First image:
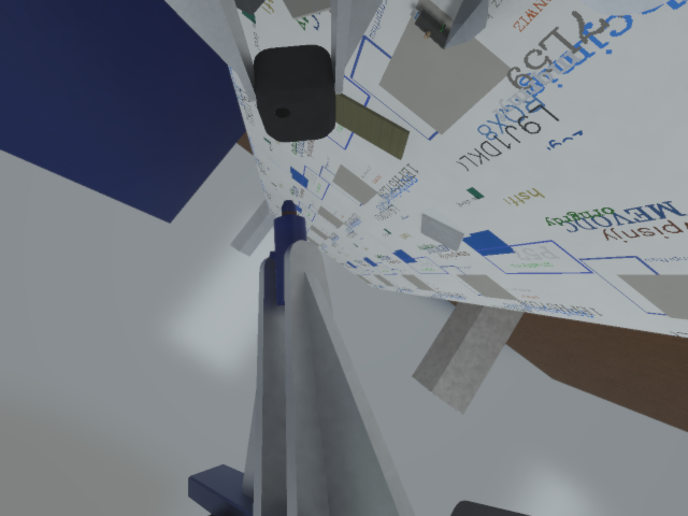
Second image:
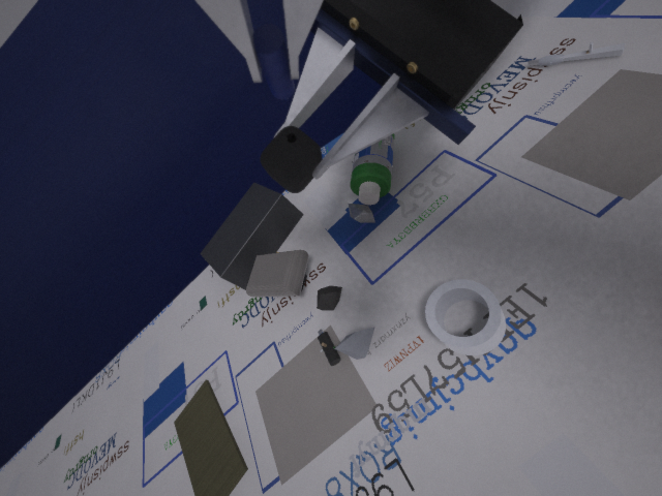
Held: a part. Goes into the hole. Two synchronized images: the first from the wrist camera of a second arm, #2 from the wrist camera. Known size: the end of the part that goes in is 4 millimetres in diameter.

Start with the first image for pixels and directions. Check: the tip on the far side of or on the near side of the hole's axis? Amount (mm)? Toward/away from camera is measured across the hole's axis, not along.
Near side, 3.5 mm
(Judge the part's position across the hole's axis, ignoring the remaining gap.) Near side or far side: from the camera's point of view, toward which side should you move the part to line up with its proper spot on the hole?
Far side
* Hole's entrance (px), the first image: (282, 113)
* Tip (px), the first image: (288, 201)
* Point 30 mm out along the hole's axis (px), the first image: (291, 212)
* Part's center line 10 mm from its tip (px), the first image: (290, 238)
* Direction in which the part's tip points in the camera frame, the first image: [-0.08, -0.98, 0.18]
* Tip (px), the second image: (285, 96)
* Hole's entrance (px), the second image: (291, 137)
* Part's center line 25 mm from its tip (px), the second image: (269, 43)
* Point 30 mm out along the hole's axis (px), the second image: (278, 101)
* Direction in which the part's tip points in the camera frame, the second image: [0.07, 0.09, 0.99]
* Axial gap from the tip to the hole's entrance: 28.2 mm
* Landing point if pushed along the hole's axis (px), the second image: (296, 131)
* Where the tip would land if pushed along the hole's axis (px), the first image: (280, 105)
